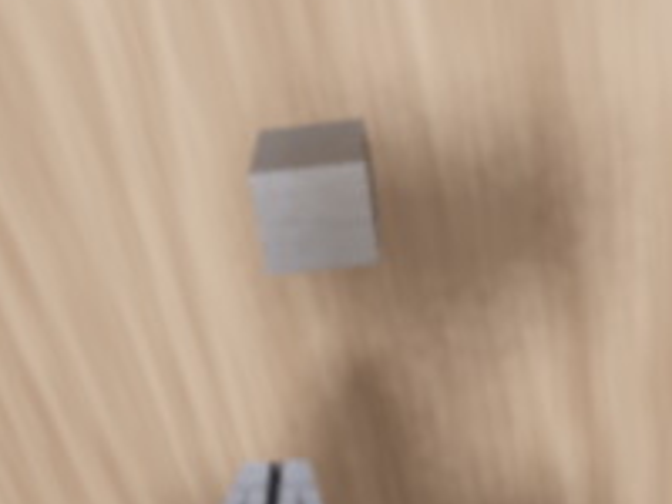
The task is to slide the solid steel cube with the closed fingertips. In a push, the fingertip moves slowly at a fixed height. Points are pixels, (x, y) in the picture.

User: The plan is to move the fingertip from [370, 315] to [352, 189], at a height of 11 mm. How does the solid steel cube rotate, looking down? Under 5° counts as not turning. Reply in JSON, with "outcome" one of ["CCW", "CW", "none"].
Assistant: {"outcome": "CCW"}
